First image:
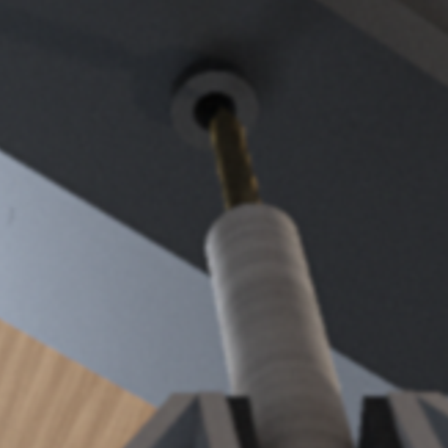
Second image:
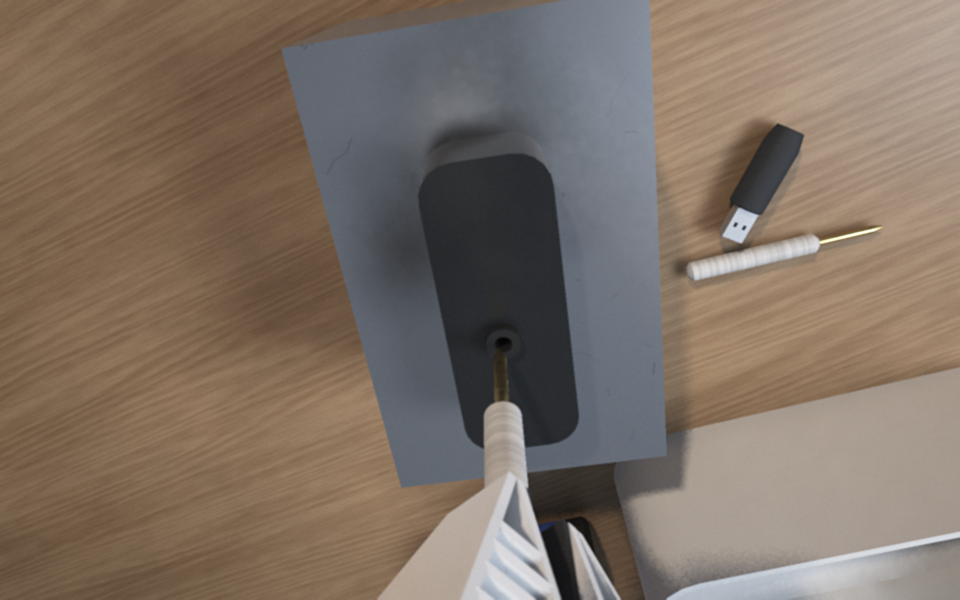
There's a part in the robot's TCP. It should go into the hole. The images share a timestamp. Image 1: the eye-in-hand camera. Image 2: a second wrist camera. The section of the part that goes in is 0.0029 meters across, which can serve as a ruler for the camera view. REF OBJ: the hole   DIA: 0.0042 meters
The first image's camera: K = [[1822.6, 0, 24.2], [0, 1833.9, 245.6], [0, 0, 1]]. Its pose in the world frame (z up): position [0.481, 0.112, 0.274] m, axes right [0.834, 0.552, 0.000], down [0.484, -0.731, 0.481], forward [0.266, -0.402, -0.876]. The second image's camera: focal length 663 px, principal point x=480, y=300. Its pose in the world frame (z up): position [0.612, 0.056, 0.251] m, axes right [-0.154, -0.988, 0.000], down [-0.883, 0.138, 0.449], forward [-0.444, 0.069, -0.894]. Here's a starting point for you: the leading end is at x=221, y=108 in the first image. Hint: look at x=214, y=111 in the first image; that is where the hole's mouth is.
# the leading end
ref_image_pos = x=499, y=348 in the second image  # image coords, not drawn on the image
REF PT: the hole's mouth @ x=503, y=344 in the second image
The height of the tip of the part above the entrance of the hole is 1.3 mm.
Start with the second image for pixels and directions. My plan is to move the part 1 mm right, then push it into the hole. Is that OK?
Yes. It's already straight, so go ahead.
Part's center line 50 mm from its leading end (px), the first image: x=291, y=417
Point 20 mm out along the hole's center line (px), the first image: x=236, y=212
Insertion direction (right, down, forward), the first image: [0.00, -0.48, 0.88]
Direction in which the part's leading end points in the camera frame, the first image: [0.00, -0.48, 0.88]
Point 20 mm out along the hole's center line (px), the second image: x=506, y=394
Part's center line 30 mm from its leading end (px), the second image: x=503, y=430
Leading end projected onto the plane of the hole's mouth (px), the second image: x=499, y=345
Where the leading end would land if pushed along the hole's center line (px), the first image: x=220, y=102
